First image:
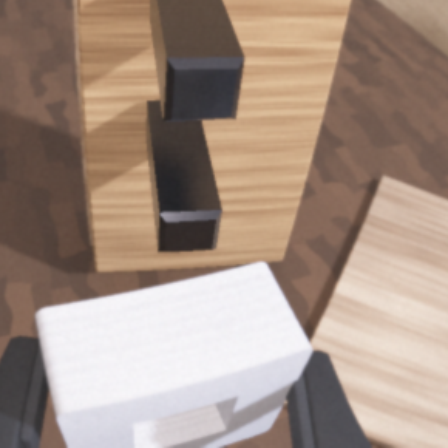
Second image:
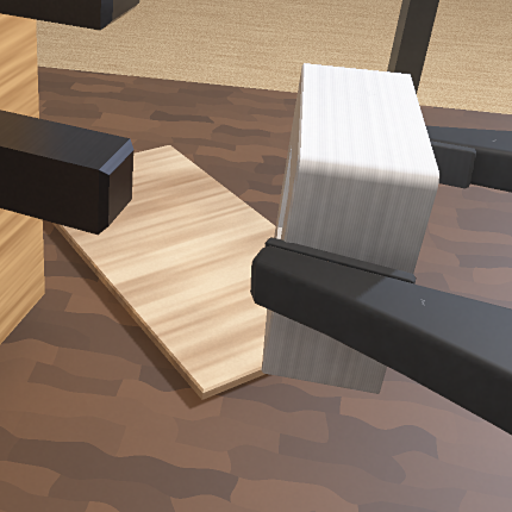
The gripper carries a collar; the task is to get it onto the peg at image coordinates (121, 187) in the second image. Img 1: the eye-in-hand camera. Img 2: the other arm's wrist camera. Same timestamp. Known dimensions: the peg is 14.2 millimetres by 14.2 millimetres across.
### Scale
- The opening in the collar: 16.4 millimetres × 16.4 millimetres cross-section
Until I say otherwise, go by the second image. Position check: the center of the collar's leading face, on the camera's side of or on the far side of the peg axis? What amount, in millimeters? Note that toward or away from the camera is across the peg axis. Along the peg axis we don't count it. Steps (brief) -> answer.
The second image: leading end at [282, 210], peg at [121, 187]
The first image: leading end at [153, 343], peg at [189, 236]
Let g be the gap along the axis, d the offset away from the second image's camera, and s the offset downward in the second image
s ≈ -2.8 mm
In the second image it looks 25.6 mm out along the axis: 0.94 g + 0.34 d = 25.6
In the first image it looks -9.5 mm across the axis (right is positive): 0.75 d - 0.66 s = -9.5
Solving: g = 32.7 mm, d = -15.1 mm
Final answer: 15.1 mm to the camera's side
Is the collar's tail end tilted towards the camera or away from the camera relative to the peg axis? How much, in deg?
10 deg away
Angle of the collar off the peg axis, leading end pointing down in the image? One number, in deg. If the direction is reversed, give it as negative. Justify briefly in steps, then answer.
Leading end at [282, 210]
10 mm back along its center line: [348, 219]
If it were straight, that would be at [347, 226]
The difference has a component of 6.4 px up in the image
At about 6.48 px/mm, that's 6.4 / 6.48 = 1.0 mm
Its tail end leans asin(1.0 / 10) = 6° that way, so its leading end points down in the image
Final answer: +6
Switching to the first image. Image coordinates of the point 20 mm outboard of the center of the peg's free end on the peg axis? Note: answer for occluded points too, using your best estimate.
[202, 309]
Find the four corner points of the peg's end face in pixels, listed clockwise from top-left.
[166, 221], [216, 219], [211, 250], [164, 252]
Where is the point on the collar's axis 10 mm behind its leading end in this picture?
[170, 392]
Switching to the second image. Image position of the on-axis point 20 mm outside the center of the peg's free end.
[221, 212]
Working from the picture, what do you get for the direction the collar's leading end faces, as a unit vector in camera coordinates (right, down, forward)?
[-0.97, -0.14, 0.19]
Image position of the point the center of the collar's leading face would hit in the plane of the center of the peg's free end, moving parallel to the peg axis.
[96, 166]
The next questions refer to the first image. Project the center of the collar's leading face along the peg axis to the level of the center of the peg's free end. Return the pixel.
[140, 208]
